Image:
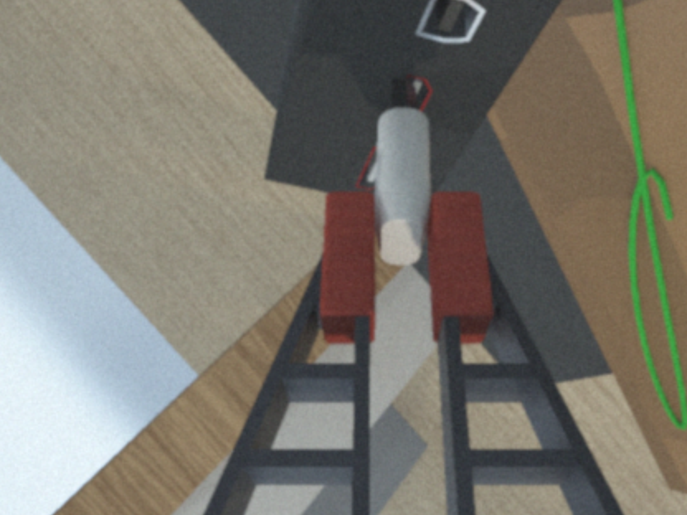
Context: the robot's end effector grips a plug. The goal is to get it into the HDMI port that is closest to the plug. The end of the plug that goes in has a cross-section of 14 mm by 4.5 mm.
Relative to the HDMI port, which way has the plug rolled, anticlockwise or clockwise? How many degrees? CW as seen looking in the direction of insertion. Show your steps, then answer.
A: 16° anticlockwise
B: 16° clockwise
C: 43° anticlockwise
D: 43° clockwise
Across its tip, its midline runs from (391, 107) to (414, 107)
Matched to the HDMI port, that would run from (391, 104) to (414, 110)
So it's rolled about 16° anticlockwise
Final answer: A
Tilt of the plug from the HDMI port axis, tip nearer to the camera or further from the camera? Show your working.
Tip at (402, 107)
30 mm back along its center line: (401, 232)
If it were straight, that would be at (397, 245)
The difference has a component of 11.4 px nearer to the camera
At about 3.21 px/mm, that's 11.4 / 3.21 = 3.6 mm
Its rear end leans asin(3.6 / 30) = 7° that way, so its tip points further from the camera
Final answer: Further
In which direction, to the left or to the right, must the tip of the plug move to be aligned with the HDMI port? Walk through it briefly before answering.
Tip at (402, 107), HDMI port at (408, 105)
Gap along the axis ≈ 1.0 mm
Pushed straight in, it lands at (403, 103)
Its miss has a component of 5.7 px to the left
Scale that way ≈ 5.29 px/mm
Offset = 5.7 / 5.29 = 1.1 mm
Final answer: Right
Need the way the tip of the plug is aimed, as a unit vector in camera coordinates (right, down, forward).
[0.04, -0.76, 0.65]
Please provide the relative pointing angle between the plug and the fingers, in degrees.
7
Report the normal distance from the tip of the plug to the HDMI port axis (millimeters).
1.2
